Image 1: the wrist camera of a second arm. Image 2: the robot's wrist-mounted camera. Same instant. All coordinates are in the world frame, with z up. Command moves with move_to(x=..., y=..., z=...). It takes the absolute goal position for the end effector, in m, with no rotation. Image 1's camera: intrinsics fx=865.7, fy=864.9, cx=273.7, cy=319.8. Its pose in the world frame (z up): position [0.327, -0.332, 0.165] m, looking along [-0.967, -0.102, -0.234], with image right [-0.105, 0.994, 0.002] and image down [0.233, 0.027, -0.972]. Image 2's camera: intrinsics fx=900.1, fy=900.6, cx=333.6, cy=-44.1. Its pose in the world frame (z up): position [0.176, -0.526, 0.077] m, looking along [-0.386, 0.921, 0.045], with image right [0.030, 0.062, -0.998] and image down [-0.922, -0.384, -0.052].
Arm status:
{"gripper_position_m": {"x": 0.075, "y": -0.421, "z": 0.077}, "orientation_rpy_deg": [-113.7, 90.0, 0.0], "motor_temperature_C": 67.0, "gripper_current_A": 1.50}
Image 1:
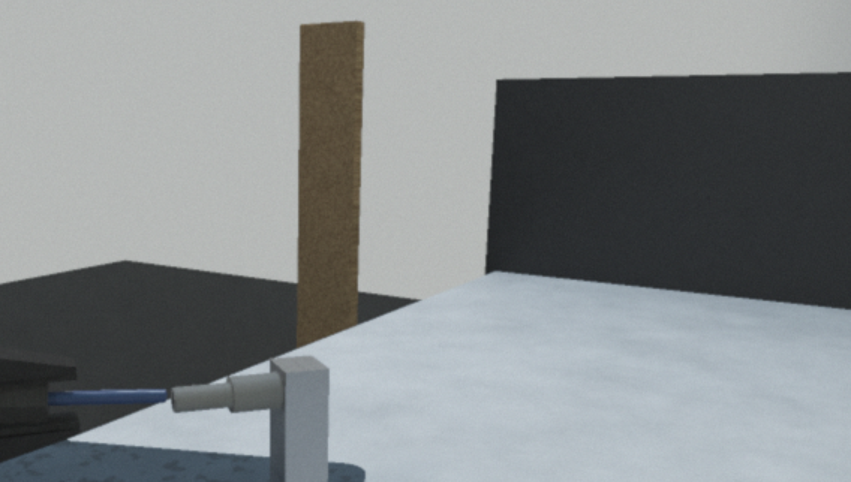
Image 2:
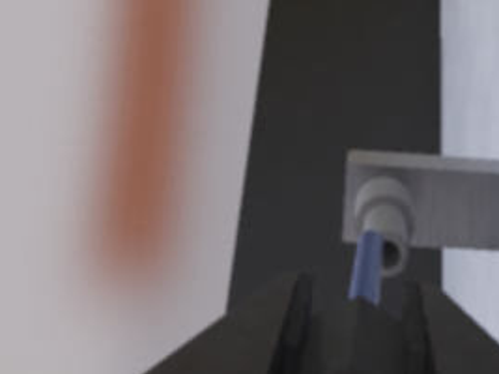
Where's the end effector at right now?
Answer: {"x": 0.075, "y": -0.421, "z": 0.077}
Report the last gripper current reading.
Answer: 1.50 A
